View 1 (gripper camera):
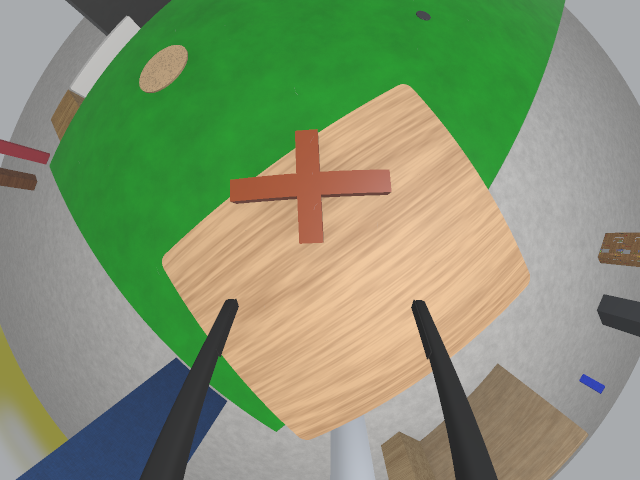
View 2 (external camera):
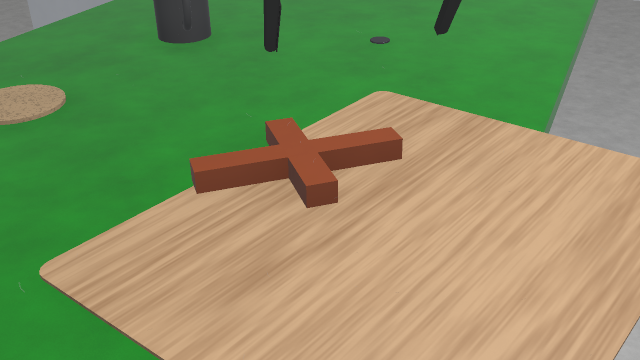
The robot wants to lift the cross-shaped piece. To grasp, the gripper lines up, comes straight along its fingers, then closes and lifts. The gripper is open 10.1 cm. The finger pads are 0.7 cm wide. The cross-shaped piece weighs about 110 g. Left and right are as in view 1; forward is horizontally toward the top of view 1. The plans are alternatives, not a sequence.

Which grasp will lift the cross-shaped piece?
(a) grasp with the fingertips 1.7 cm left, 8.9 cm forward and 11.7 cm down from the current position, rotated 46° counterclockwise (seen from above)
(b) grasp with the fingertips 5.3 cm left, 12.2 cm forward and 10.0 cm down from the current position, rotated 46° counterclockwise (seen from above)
(a)

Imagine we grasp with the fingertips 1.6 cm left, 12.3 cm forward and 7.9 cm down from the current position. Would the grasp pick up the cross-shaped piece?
No

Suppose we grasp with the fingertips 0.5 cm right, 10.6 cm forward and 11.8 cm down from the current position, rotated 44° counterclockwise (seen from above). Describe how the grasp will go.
A finger hits the cross-shaped piece on the way in.

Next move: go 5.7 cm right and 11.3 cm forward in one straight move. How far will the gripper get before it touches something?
All the way

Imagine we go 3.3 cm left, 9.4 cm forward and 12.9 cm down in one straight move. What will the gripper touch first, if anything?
The cross-shaped piece

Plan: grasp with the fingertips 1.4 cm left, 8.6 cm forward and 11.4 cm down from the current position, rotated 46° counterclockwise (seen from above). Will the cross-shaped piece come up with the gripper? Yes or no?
No
